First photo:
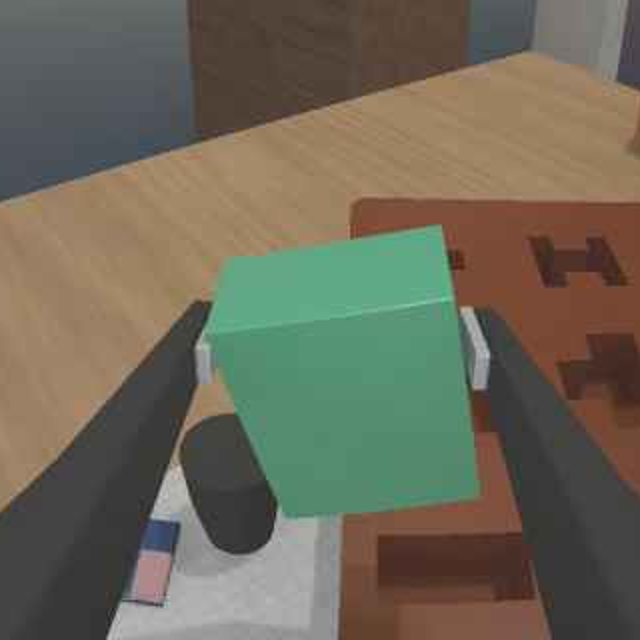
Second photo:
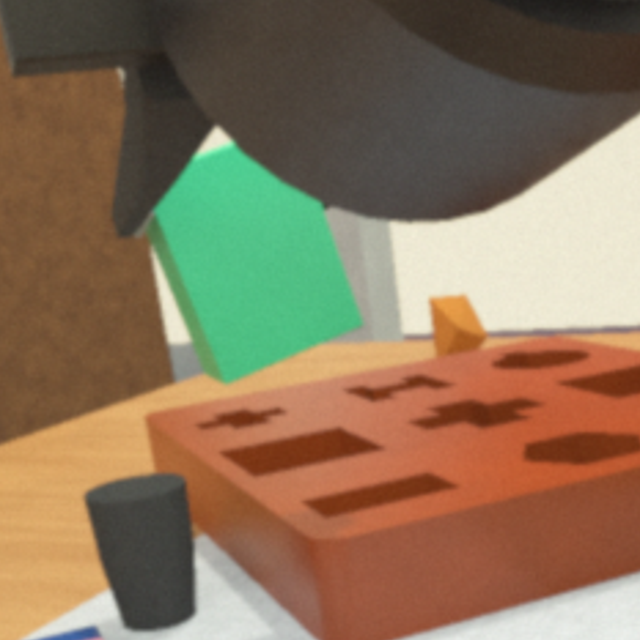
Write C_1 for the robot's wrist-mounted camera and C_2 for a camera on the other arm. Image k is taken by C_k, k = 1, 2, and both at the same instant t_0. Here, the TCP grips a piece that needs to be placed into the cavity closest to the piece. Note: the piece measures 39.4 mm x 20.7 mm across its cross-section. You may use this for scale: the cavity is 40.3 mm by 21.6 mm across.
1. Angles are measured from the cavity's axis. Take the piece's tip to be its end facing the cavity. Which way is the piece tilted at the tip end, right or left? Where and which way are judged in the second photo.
Right

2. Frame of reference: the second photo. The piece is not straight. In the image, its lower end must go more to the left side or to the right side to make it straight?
left

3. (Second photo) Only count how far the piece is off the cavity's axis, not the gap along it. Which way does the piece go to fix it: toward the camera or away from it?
Away from the camera, 9 mm.

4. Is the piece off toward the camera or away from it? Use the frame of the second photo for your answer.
toward

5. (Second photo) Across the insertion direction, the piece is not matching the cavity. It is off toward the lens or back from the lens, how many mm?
Toward the lens, 9 mm.

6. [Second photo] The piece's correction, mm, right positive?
20 mm

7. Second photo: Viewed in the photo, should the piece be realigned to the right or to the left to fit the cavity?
Right

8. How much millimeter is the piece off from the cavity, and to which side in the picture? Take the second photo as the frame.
20 mm to the left

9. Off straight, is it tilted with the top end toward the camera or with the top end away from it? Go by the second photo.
Top toward

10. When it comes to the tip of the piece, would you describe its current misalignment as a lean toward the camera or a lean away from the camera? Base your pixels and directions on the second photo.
Away
